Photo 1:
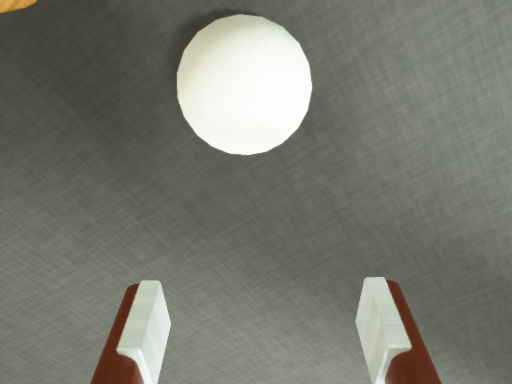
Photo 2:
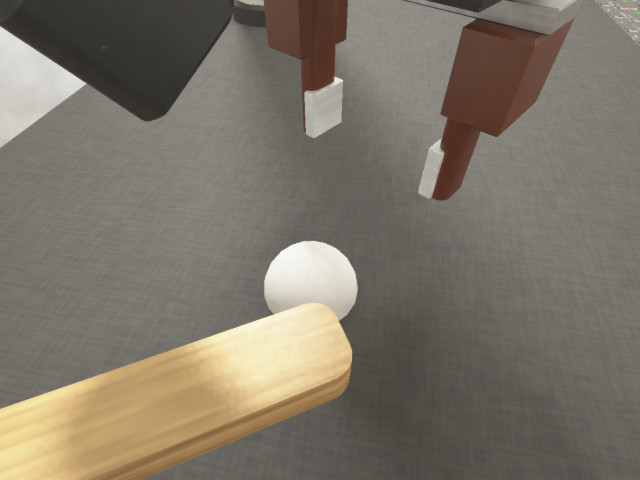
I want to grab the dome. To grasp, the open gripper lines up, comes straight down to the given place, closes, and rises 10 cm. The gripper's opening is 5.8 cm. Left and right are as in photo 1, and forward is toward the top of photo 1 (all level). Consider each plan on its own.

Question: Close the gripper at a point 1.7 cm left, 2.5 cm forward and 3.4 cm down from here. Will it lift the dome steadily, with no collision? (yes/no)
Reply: no

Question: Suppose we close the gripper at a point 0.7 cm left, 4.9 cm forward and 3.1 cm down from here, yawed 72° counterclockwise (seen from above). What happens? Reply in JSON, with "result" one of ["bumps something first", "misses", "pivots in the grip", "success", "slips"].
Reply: {"result": "slips"}
